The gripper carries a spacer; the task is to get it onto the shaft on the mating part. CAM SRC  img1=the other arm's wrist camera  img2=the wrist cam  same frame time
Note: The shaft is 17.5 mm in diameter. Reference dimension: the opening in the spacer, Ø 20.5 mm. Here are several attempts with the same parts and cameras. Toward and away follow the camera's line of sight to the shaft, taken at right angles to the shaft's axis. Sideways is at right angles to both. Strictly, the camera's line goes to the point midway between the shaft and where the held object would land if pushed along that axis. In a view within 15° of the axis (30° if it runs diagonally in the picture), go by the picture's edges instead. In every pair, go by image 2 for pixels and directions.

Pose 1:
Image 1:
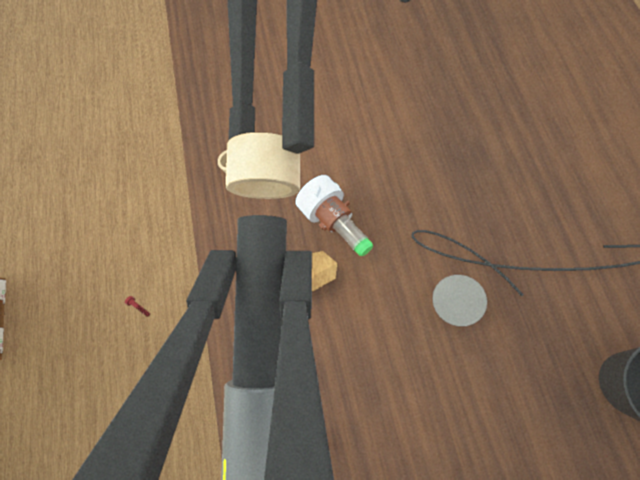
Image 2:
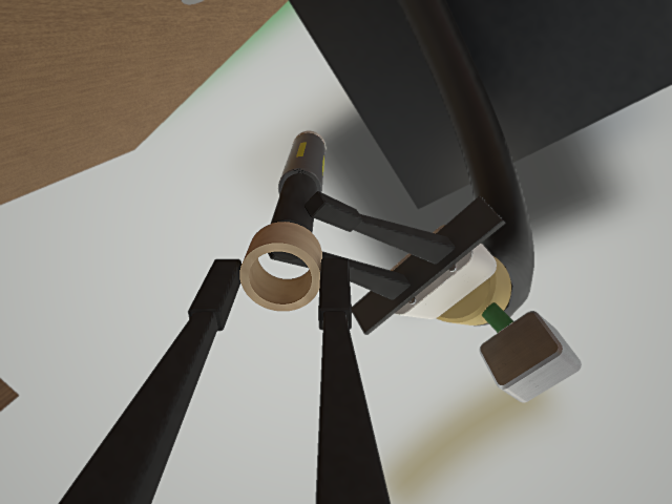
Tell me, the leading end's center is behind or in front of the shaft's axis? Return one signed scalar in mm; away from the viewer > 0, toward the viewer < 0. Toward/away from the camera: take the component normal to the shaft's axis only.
0

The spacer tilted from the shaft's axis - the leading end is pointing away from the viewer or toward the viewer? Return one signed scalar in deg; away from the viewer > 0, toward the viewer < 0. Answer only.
0

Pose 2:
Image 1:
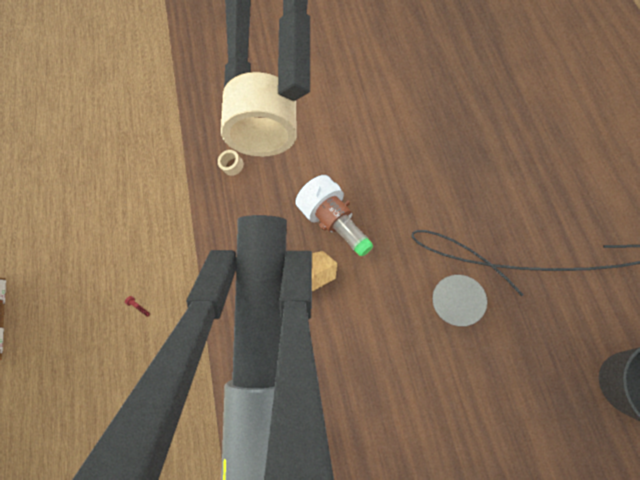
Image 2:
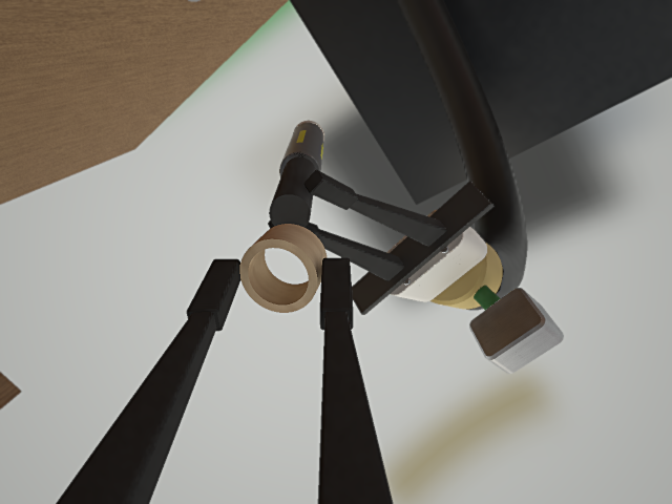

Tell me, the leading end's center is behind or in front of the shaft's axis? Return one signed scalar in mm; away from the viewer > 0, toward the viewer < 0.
4

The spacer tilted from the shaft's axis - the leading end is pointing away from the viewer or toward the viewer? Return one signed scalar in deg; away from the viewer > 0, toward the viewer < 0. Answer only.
4

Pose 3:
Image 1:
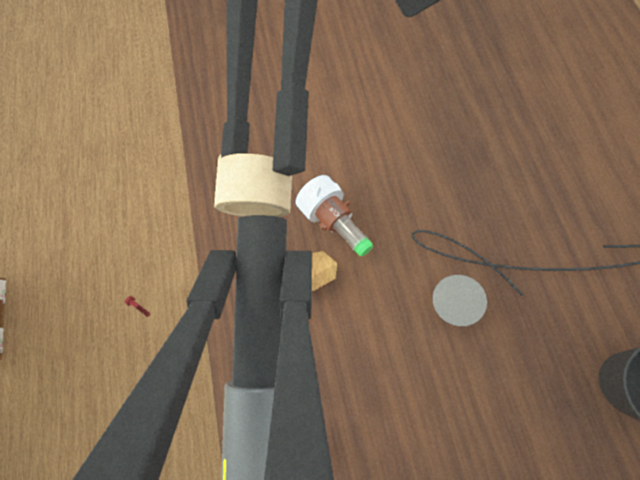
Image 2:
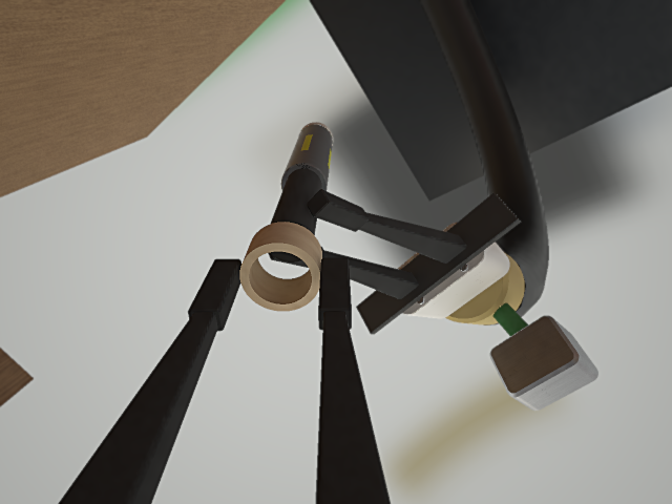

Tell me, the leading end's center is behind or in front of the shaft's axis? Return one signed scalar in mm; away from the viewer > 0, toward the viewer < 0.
4

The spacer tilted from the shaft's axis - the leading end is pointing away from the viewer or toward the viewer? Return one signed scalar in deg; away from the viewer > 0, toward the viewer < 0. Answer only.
2

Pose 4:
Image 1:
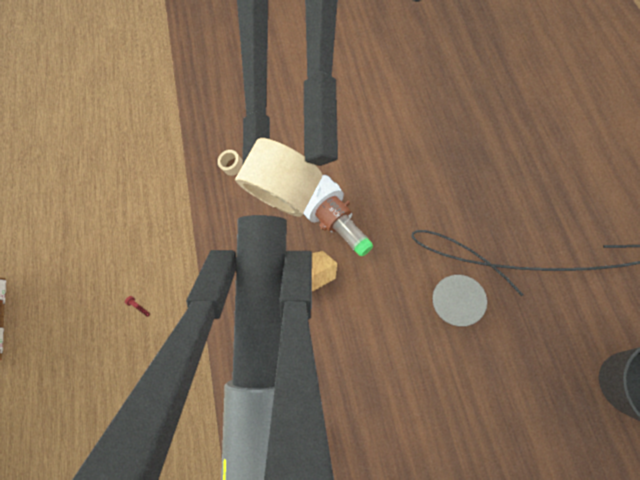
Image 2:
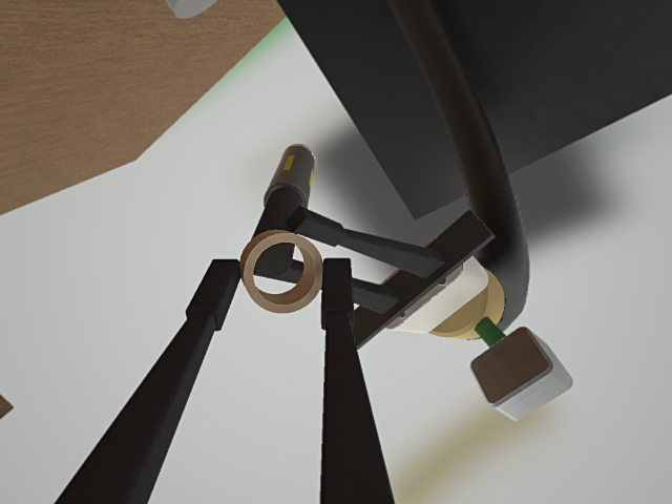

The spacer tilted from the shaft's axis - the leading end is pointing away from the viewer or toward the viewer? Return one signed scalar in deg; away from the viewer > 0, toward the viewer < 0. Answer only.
25

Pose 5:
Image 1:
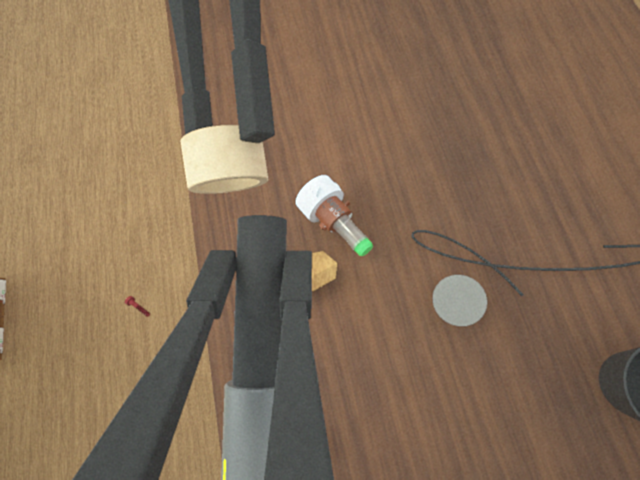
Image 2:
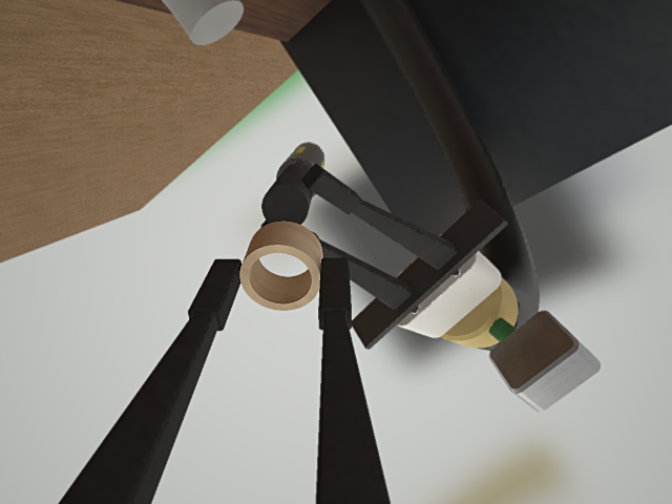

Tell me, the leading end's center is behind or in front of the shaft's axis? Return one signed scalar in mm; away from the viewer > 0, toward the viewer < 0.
13

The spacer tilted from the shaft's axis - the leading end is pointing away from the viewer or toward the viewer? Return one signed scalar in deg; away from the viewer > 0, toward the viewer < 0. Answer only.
-11
